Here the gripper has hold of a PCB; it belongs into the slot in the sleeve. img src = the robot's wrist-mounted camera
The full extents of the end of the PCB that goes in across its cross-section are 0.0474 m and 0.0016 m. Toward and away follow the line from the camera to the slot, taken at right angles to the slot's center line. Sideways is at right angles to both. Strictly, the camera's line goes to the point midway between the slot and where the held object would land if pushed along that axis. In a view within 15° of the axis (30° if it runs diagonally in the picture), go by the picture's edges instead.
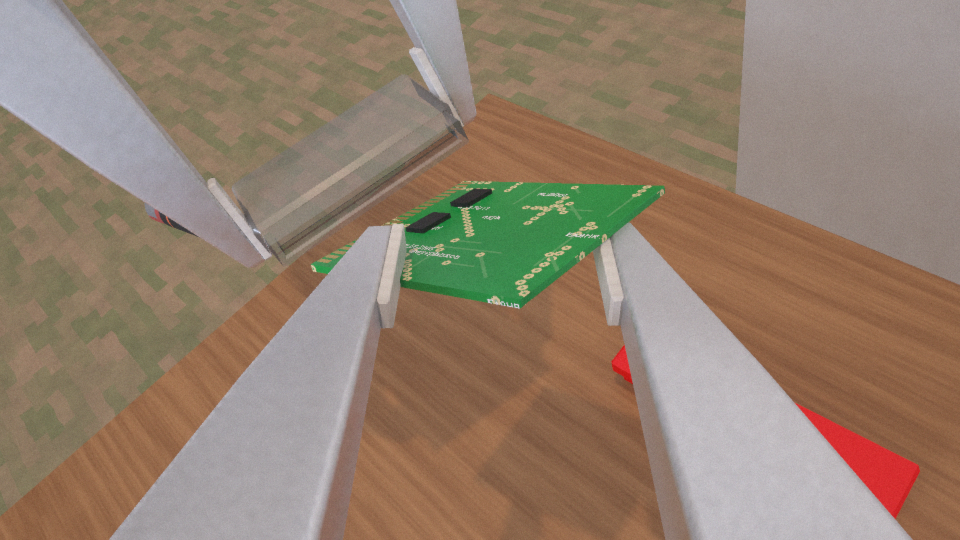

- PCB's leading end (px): (395, 221)
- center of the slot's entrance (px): (372, 192)
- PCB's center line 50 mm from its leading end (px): (587, 238)
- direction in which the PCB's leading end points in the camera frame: [-0.75, -0.11, 0.66]
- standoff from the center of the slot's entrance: 11.3 mm
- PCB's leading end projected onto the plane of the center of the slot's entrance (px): (377, 200)
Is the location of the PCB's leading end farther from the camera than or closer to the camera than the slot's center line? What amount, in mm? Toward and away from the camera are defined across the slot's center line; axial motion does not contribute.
farther, 2.4 mm
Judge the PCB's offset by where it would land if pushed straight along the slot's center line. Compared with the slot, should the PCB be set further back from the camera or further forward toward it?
Further forward
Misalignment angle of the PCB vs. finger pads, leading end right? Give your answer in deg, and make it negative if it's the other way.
-50
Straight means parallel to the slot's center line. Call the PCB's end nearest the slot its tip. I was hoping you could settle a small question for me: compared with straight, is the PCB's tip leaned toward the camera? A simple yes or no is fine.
No
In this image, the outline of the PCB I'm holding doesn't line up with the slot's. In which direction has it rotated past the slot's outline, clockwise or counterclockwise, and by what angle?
Clockwise, 20°.
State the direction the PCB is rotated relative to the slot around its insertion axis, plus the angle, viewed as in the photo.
clockwise, 20°
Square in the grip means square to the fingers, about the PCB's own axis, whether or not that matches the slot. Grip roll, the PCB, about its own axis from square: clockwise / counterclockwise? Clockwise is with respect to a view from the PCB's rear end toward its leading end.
counterclockwise
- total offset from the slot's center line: 2.4 mm
